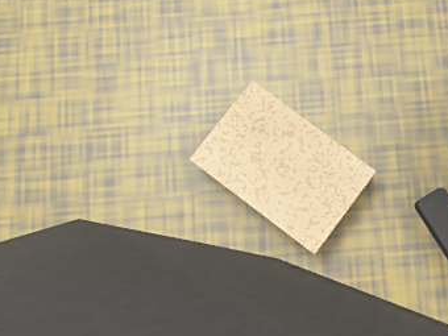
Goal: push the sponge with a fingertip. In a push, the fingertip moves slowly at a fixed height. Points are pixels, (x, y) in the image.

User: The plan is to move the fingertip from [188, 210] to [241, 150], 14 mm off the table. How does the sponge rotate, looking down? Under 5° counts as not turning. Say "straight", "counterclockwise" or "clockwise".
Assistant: clockwise
